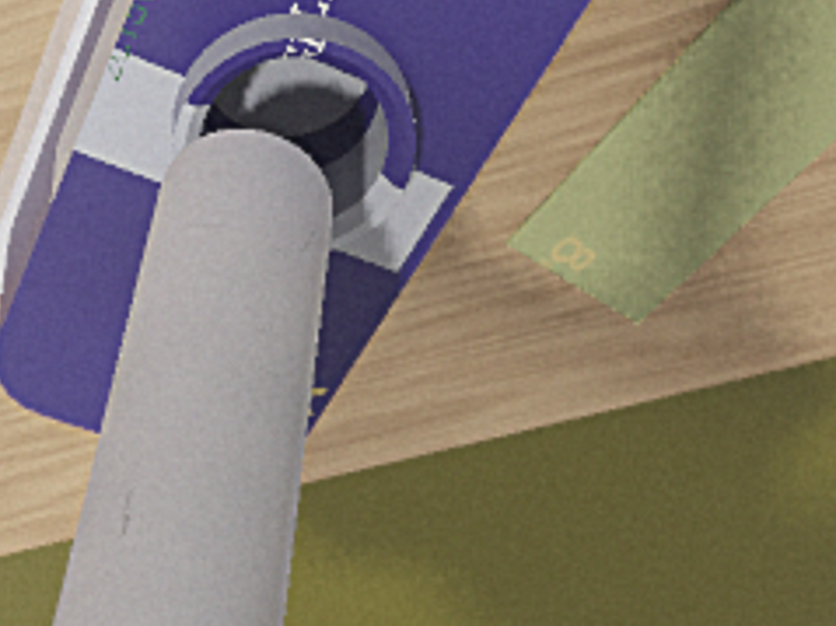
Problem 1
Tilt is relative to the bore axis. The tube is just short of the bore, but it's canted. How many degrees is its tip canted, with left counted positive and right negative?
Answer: -7.5°
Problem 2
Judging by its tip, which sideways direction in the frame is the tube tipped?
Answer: Right
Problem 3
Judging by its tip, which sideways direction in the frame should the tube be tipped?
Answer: Left
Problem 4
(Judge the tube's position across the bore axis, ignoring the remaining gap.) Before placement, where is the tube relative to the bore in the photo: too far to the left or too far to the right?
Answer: It's too far to the left.
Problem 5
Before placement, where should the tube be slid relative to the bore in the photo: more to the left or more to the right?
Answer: It should be slid more to the right.
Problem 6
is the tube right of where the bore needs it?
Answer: no
